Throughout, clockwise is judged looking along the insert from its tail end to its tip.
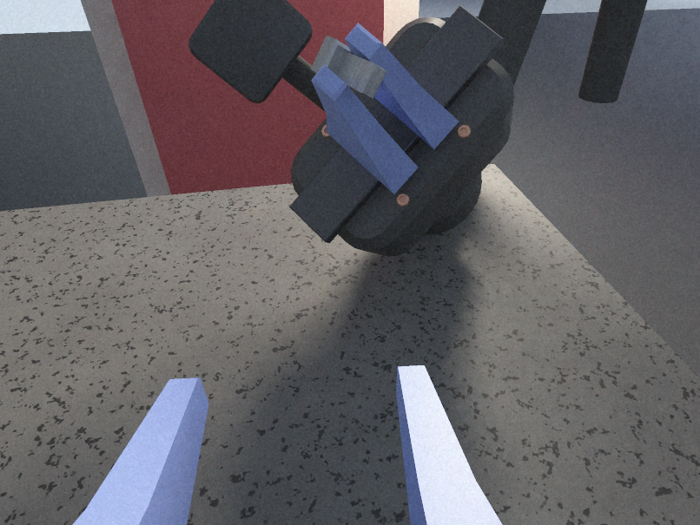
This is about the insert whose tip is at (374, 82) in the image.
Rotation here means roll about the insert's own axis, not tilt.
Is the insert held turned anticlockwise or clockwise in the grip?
Clockwise
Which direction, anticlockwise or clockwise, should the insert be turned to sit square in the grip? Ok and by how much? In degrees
15 degrees anticlockwise
